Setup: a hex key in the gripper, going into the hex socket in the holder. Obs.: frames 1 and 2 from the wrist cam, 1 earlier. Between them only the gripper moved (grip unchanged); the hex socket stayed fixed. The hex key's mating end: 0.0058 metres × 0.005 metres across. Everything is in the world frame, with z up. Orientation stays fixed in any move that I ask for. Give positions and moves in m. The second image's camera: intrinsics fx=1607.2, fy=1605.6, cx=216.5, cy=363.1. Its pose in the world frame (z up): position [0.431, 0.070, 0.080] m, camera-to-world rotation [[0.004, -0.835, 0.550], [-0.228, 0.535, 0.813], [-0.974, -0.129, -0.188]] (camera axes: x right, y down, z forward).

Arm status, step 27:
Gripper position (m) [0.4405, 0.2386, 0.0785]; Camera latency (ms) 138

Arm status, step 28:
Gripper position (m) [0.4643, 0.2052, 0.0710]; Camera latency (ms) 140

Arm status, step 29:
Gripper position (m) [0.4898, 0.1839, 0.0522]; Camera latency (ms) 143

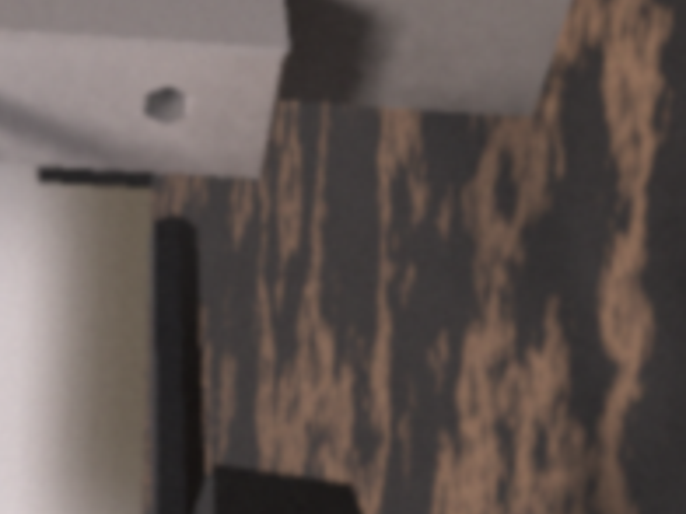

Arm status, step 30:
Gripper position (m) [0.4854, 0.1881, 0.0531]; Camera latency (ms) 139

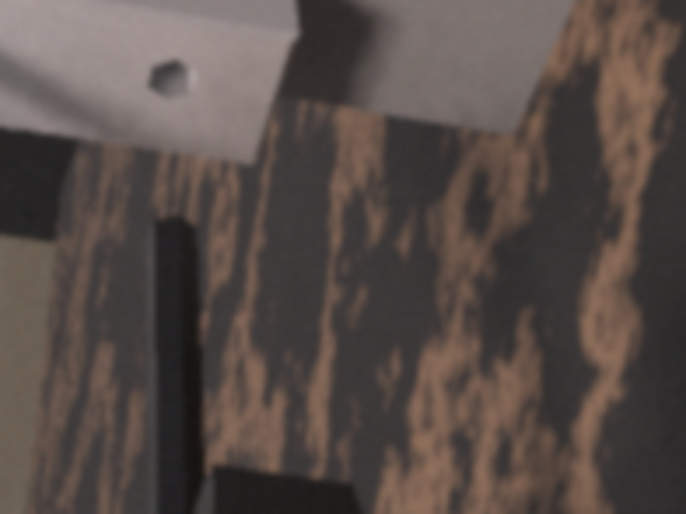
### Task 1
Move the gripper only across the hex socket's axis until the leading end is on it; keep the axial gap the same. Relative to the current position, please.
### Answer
[0.0000, 0.0000, -0.0002]

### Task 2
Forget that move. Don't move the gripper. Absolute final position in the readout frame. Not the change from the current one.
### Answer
[0.4854, 0.1881, 0.0531]

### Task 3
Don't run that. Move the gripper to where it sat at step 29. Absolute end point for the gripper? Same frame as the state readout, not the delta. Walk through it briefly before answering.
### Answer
Now at [0.4854, 0.1881, 0.0531]
Move by [0.0044, -0.0042, -0.0009]
x: 0.4854 + 0.0044 = 0.4898
y: 0.1881 - 0.0042 = 0.1839
z: 0.0531 - 0.0009 = 0.0522
So: [0.4898, 0.1839, 0.0522]
